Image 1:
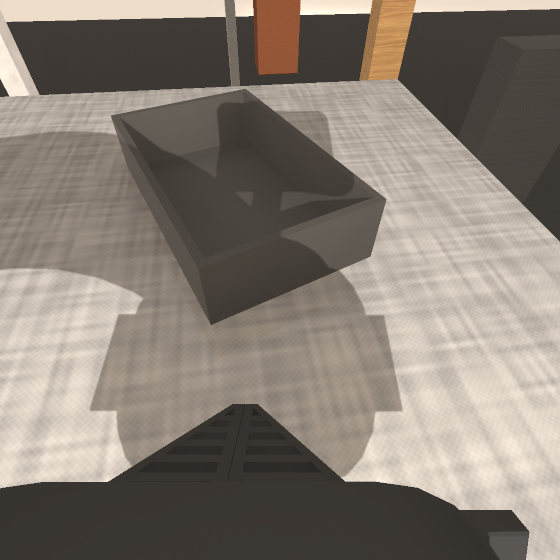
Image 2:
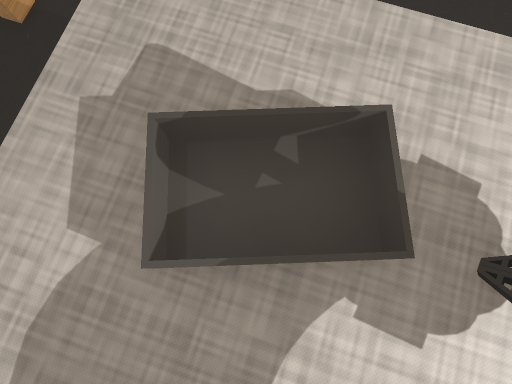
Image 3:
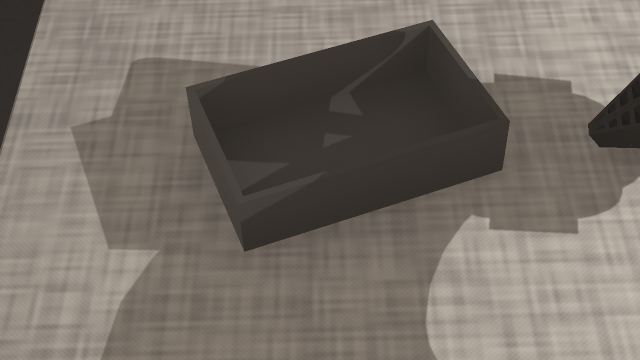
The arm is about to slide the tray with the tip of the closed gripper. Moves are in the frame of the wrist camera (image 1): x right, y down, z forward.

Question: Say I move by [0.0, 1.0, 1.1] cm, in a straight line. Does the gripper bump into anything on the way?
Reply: Yes

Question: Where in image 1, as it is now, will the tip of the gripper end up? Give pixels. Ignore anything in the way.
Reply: [247, 435]

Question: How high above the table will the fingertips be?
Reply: -0.2 cm
